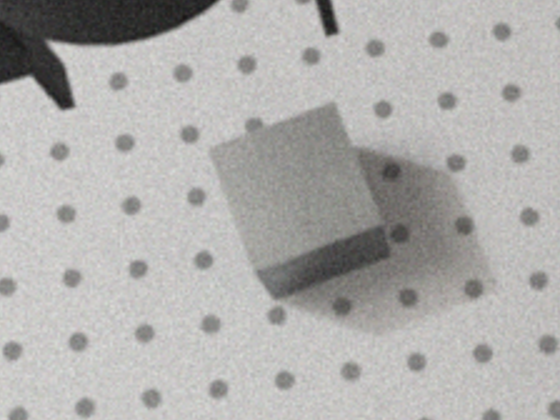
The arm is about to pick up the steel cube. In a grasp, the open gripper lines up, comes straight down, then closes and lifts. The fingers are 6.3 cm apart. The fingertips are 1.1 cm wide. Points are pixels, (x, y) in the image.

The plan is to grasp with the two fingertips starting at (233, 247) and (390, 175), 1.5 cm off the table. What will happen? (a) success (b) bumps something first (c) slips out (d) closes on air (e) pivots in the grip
a
